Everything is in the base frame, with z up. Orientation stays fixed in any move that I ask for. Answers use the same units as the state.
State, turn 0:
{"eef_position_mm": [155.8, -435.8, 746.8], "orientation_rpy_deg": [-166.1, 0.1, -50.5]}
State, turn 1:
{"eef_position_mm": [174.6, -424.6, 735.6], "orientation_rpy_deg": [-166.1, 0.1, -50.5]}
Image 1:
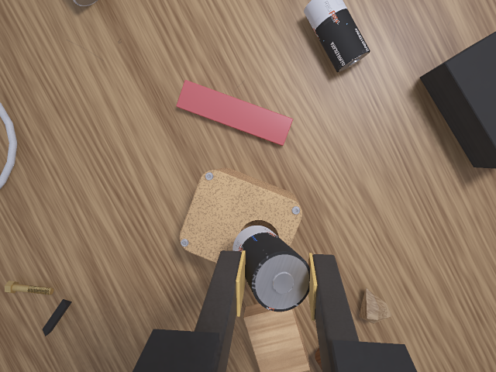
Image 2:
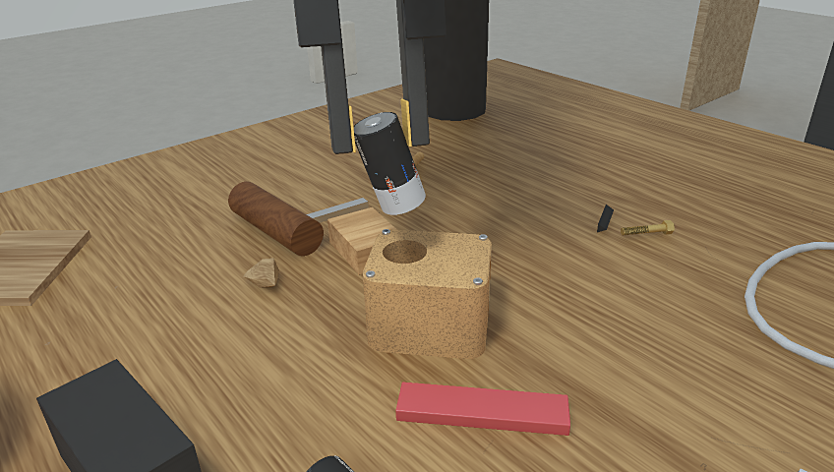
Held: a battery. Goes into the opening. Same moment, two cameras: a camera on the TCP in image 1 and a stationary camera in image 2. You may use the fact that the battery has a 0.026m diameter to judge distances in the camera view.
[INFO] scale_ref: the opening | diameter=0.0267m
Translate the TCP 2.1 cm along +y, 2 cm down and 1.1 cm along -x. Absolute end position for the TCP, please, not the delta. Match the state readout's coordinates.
[163.6, -403.6, 715.6]
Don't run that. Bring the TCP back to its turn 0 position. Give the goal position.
[155.8, -435.8, 746.8]
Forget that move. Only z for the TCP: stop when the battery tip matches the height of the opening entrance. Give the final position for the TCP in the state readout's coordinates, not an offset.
[174.6, -424.6, 700.4]
